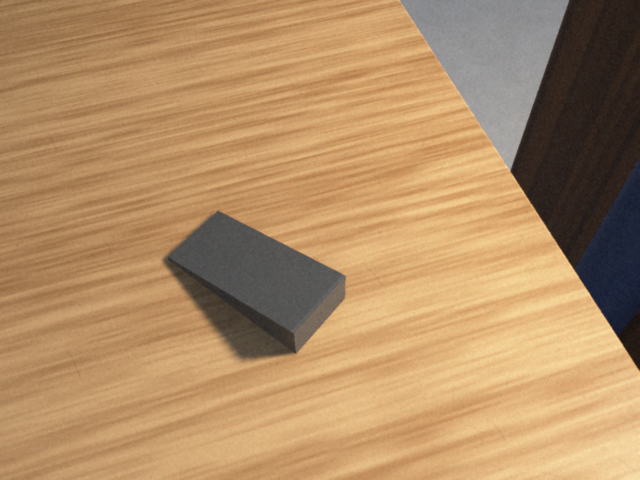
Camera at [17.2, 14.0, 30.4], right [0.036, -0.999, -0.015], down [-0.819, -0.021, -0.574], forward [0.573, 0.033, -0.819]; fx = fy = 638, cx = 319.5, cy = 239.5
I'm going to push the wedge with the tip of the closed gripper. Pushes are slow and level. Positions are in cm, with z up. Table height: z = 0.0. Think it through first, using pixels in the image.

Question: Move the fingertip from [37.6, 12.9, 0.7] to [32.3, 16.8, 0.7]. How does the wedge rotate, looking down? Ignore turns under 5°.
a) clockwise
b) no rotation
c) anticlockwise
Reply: Center of mass: [270, 282]
Path: [360, 245] to [285, 328]
Looking along the push, its line passes 2.4 cm left of the center of mass.
Pushing on the left turns it clockwise.
Answer: a
